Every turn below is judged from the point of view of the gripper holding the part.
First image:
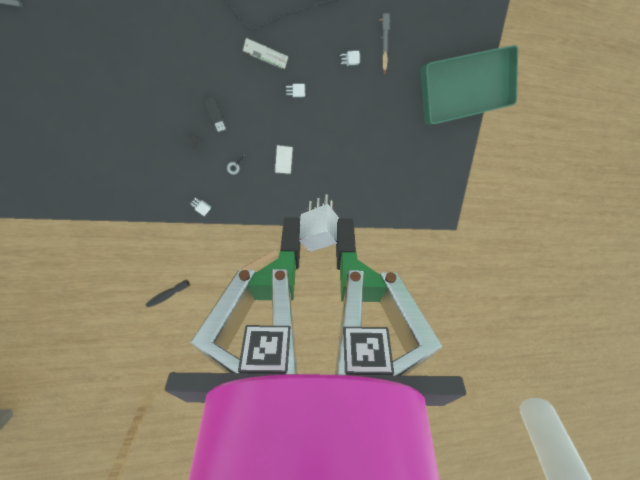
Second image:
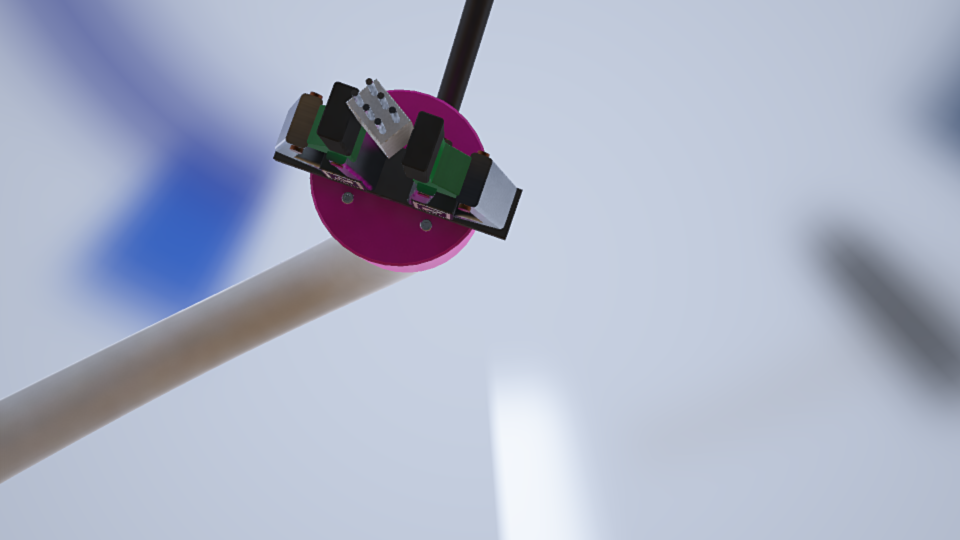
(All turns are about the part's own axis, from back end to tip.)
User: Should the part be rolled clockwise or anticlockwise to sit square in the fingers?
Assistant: Clockwise
